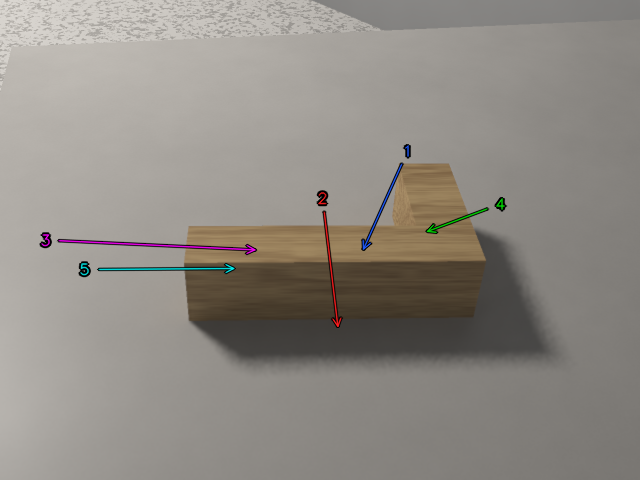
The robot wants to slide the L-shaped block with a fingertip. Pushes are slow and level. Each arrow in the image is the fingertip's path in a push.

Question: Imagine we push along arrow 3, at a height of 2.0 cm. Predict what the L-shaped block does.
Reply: It slides along with almost no turn.

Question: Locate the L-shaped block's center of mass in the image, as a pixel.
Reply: [363, 255]
